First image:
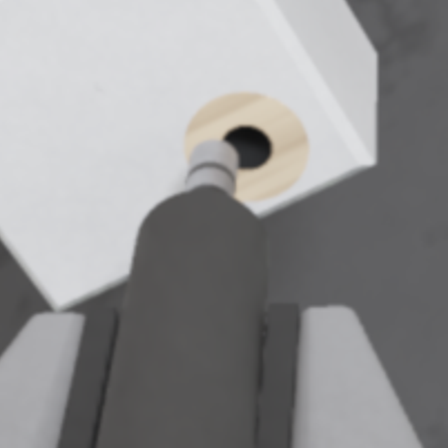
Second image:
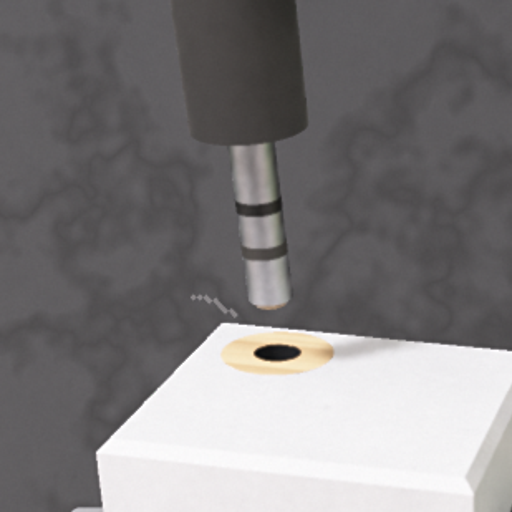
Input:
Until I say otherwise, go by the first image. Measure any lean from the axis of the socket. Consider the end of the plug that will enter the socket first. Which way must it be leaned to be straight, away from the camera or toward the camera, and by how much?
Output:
Toward the camera, 4°
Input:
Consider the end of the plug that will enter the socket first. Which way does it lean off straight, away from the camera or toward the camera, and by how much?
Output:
Away from the camera, 4°
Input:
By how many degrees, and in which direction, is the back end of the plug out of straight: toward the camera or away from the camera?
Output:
4°, toward the camera
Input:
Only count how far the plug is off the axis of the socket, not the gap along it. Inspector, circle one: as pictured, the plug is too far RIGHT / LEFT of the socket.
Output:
Left
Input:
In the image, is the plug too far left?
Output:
Yes
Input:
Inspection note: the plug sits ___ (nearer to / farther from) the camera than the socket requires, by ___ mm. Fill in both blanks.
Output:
Nearer to, 1.8 mm
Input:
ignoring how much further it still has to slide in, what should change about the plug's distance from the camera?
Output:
make it farther
